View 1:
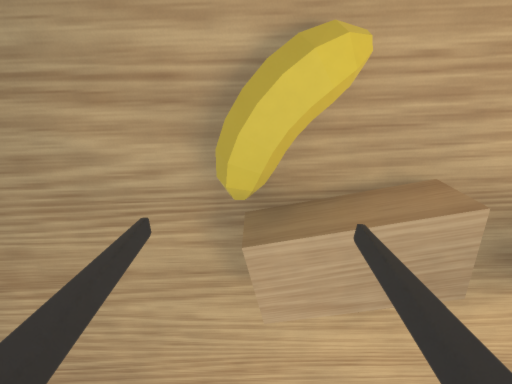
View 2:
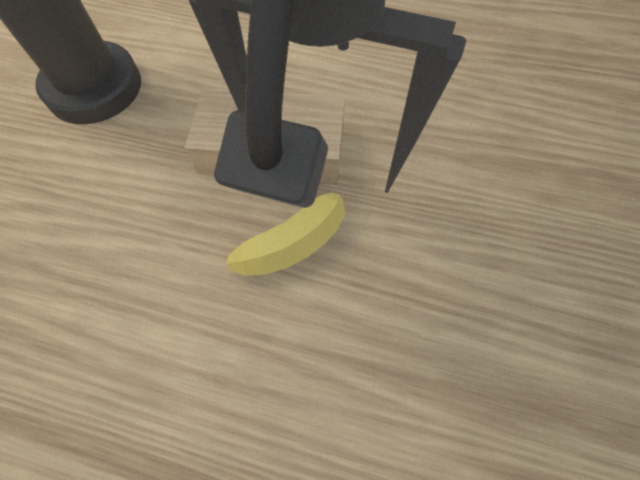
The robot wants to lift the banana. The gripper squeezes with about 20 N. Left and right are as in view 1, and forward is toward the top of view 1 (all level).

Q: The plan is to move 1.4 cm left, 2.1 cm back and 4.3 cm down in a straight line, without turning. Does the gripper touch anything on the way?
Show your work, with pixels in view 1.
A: Path of the gripper's tip: (253, 228) to (233, 217)
Height above the table: 4.4 cm to 0.1 cm
After 1.0 cm, a finger hits the block at (342, 234).
Answer: Yes
